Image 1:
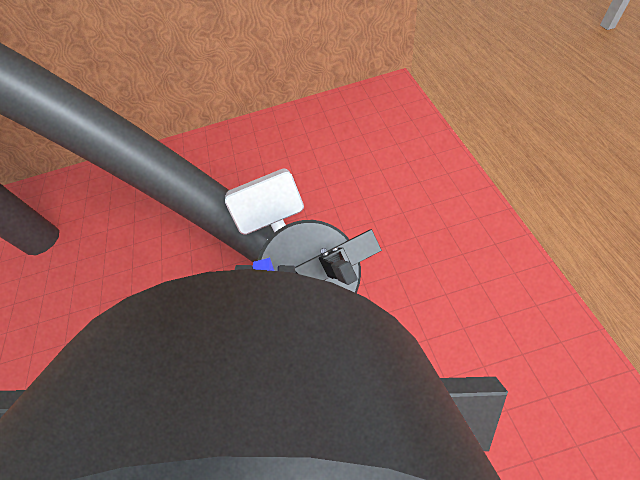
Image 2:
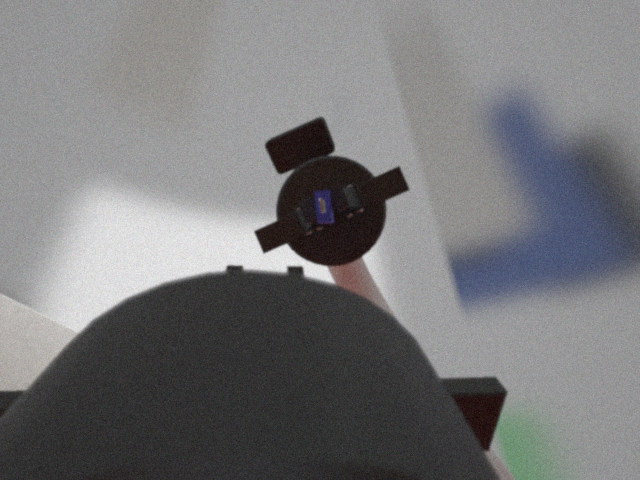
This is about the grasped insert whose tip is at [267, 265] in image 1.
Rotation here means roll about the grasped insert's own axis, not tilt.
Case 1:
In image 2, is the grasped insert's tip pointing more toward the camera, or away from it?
Toward
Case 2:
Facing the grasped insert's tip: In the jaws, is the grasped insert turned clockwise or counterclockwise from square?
Clockwise
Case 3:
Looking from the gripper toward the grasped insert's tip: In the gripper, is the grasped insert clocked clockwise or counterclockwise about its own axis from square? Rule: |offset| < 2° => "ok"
Counterclockwise
